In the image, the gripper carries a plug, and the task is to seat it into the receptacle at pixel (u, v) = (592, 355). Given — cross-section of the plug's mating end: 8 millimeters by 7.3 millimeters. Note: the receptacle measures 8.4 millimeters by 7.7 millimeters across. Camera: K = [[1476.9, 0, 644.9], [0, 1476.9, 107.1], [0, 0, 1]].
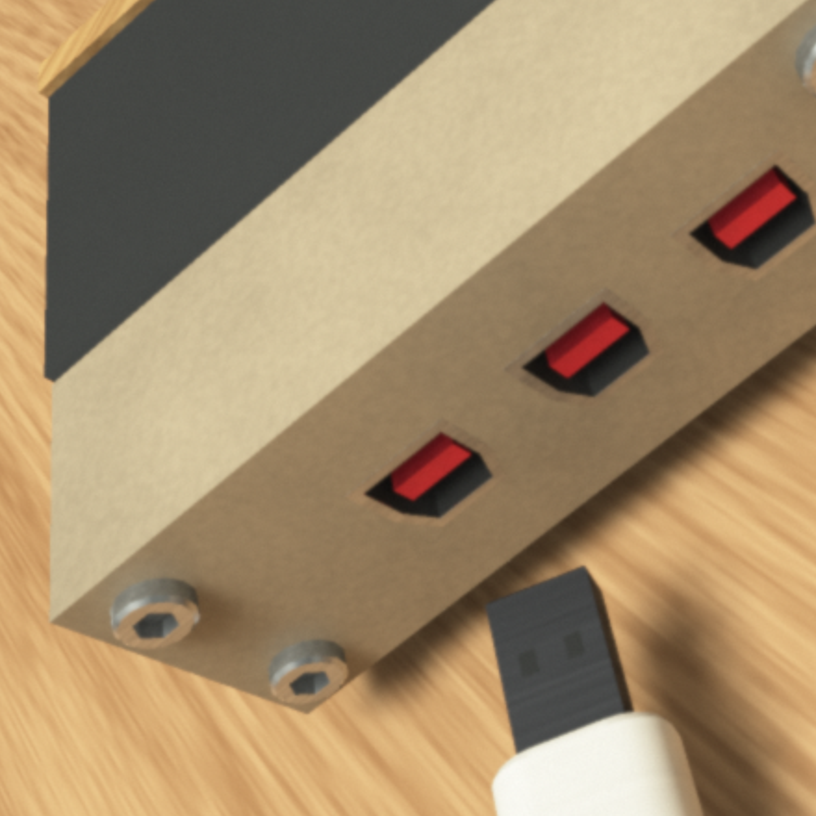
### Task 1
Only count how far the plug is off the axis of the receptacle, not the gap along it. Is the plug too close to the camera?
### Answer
No.
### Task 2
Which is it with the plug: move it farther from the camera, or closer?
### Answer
Move it closer to the camera, 11.6 mm.
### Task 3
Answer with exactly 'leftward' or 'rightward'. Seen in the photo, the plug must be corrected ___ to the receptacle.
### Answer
rightward
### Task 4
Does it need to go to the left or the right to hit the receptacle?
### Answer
right
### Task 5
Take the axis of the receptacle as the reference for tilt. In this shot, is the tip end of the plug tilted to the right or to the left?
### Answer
It's tilted to the right.
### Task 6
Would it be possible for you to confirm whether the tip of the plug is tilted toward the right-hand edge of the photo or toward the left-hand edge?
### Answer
It is tilted toward the right-hand edge.
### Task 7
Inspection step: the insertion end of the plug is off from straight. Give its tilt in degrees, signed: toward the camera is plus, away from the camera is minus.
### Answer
6°
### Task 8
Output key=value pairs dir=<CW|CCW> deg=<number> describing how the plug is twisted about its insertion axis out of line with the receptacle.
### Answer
dir=CW deg=21
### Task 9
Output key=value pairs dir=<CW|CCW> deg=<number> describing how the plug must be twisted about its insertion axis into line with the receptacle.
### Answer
dir=CCW deg=21
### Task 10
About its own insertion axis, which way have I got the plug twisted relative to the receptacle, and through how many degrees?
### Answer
Clockwise, through 21 degrees.
